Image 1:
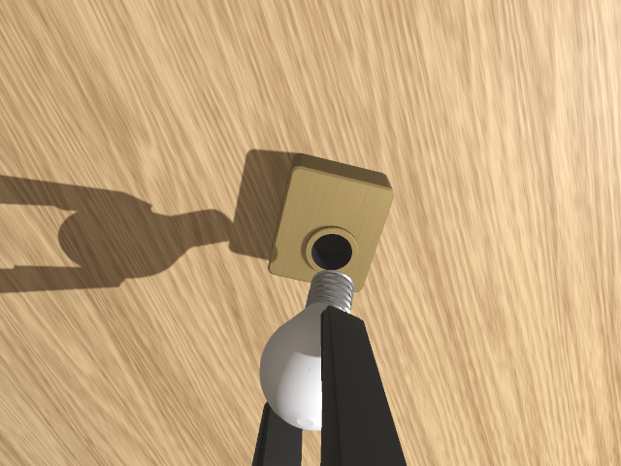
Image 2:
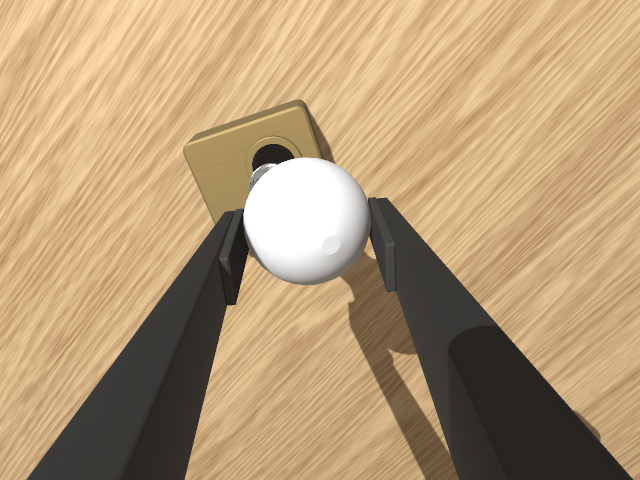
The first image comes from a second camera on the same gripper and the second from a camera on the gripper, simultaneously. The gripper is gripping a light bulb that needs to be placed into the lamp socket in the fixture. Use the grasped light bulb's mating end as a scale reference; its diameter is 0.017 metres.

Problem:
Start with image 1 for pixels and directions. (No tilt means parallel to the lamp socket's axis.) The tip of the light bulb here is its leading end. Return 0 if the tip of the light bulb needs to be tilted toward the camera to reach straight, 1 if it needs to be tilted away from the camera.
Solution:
1
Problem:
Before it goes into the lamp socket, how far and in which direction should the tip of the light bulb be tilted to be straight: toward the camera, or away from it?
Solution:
16.3° away from the camera
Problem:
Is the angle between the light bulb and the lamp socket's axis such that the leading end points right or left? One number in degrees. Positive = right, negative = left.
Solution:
11.2
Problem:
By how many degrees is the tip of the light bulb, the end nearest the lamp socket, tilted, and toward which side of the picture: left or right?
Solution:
11.2° to the right
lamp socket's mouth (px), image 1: (331, 252)
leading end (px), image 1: (333, 283)
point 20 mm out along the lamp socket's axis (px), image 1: (333, 275)
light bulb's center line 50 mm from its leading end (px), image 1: (309, 402)
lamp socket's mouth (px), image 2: (274, 165)
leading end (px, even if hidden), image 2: (270, 185)
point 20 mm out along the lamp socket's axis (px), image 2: (271, 180)
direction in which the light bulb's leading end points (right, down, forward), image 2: [-0.36, -0.36, 0.86]
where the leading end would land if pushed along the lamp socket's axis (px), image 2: (274, 166)
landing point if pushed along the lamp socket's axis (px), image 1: (331, 252)
